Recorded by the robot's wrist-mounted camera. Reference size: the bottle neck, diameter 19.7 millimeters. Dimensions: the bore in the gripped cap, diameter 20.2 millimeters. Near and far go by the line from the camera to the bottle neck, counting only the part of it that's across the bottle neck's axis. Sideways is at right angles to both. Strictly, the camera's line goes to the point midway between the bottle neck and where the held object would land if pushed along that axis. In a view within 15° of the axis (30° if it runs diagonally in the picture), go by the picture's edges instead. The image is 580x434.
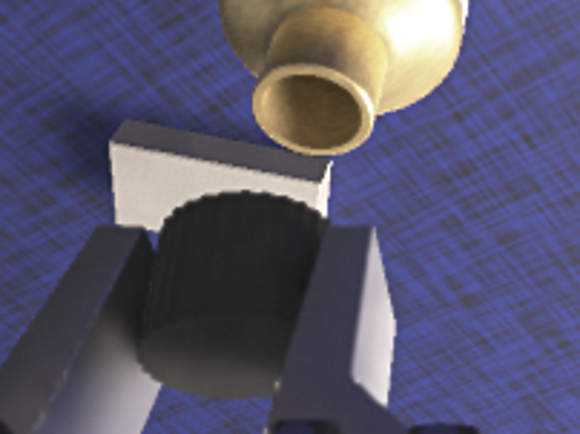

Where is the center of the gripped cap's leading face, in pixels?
(251, 240)
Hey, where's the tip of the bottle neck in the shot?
(312, 113)
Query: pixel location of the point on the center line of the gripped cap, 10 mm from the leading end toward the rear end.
(244, 301)
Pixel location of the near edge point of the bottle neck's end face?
(326, 69)
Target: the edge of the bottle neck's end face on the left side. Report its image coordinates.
(251, 94)
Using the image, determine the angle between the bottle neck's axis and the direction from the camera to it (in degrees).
43 degrees
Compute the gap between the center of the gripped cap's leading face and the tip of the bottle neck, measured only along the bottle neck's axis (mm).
26 mm
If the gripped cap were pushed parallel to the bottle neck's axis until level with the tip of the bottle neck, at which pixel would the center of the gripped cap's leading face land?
(292, 120)
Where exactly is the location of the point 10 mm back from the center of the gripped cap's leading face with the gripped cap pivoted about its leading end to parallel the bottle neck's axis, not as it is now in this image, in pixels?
(233, 295)
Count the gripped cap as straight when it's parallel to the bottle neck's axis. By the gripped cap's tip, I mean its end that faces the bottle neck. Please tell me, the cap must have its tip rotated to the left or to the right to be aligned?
To the right.
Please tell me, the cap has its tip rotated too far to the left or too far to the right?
Too far to the left.
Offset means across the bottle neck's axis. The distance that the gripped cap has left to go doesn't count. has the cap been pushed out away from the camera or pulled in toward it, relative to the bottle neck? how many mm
pushed out away from the camera, 3 mm
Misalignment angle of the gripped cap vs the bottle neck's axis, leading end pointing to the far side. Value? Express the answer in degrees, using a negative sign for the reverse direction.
-6
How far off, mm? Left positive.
3 mm
